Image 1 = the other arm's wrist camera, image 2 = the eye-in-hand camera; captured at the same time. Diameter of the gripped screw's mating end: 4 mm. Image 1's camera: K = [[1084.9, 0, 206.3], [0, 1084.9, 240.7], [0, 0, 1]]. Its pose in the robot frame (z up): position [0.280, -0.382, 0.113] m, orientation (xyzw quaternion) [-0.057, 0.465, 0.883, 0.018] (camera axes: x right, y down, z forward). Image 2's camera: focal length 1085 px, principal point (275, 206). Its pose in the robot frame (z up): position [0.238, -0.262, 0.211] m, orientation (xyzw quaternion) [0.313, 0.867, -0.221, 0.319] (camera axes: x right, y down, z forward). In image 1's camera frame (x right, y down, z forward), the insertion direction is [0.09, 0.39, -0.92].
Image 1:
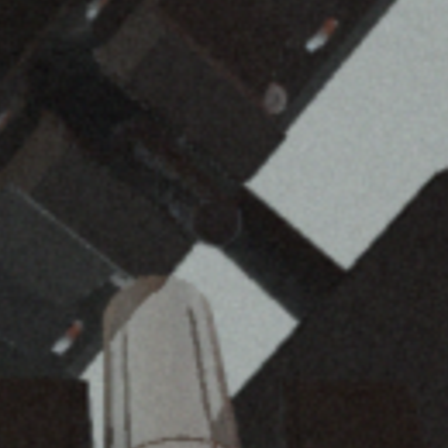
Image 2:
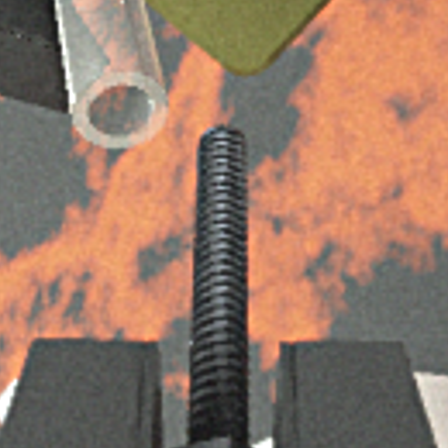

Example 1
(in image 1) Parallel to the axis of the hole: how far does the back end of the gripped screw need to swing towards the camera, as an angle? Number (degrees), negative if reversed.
+7
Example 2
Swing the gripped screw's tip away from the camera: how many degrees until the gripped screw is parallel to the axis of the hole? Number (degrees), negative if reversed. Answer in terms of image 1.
+7
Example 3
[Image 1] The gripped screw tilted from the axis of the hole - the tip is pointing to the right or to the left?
right
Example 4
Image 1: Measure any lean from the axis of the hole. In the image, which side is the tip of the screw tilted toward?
Right
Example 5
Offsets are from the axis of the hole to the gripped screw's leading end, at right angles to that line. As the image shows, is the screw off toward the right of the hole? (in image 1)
Yes
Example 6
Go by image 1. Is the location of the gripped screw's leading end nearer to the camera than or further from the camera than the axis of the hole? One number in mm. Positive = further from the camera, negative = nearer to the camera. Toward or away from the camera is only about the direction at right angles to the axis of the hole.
-5.2
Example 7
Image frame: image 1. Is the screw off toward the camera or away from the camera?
toward the camera
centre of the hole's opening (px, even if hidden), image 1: (158, 325)
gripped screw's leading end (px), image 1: (216, 222)
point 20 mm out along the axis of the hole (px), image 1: (147, 220)
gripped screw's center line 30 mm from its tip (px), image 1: (146, 152)
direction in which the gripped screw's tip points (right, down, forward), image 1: [0.22, 0.25, -0.94]
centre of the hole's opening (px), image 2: (120, 111)
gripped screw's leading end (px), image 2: (222, 142)
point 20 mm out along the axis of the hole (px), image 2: (157, 295)
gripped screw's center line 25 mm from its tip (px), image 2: (218, 404)
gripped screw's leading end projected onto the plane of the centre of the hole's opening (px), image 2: (211, 107)
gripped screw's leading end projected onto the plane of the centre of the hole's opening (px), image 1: (223, 246)
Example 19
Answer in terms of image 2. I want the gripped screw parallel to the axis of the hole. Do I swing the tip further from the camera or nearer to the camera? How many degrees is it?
nearer, 1 deg
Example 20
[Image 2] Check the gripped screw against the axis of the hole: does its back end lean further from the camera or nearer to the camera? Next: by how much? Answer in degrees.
nearer, 1 deg
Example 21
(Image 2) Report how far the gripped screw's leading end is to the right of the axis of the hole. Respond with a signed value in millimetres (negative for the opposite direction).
+7.2
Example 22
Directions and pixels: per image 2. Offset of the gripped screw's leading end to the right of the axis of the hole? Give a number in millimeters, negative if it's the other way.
+7.2
